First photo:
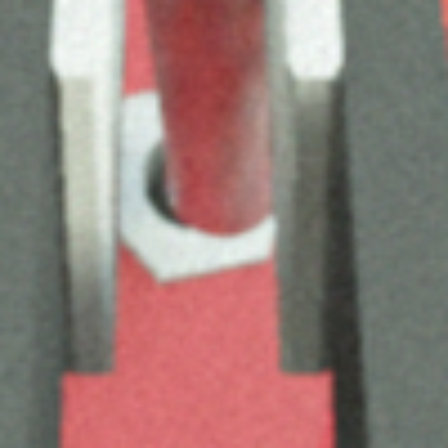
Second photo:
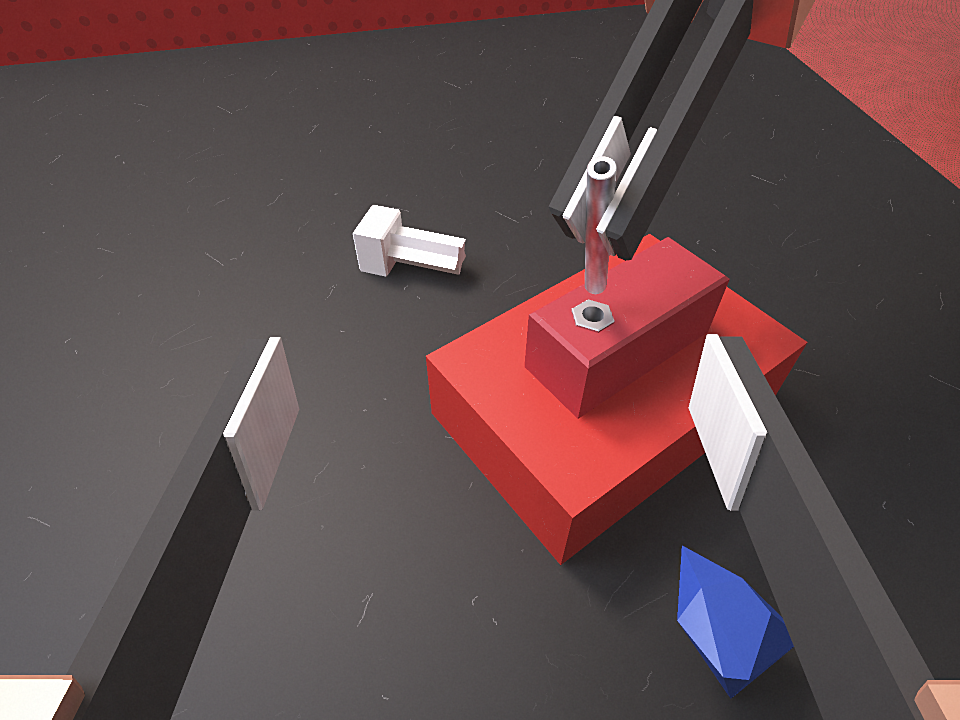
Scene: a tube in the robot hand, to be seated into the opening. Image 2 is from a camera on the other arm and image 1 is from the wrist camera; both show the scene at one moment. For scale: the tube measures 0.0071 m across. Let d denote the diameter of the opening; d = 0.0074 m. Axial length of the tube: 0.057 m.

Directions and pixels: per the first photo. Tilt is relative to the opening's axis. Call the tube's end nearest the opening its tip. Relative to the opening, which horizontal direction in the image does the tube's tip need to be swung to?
Left

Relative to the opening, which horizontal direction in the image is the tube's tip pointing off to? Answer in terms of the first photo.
Right

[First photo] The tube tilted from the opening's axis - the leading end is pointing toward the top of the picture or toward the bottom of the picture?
down

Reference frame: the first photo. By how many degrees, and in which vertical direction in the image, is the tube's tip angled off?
19° down

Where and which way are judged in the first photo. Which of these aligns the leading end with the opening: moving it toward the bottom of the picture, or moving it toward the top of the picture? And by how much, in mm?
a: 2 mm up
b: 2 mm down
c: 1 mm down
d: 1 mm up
a
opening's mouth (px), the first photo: (195,177)
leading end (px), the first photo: (224,187)
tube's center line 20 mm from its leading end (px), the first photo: (209,35)
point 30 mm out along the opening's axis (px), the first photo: (194,112)
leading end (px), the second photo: (595,284)
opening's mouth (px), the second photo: (593,314)
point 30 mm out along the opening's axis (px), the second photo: (607,243)
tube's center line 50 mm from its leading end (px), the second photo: (600,186)
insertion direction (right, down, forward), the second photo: [0.00, 0.64, 0.77]
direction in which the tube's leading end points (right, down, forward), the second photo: [0.14, 0.39, 0.91]
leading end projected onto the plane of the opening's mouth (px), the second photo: (591,308)
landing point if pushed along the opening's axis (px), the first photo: (223,206)

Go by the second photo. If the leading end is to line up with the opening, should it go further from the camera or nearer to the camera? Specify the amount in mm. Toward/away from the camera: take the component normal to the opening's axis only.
nearer, 3 mm

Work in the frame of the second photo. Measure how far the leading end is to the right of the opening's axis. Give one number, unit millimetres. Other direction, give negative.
-1

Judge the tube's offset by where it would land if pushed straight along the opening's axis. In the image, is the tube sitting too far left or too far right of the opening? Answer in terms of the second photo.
Left
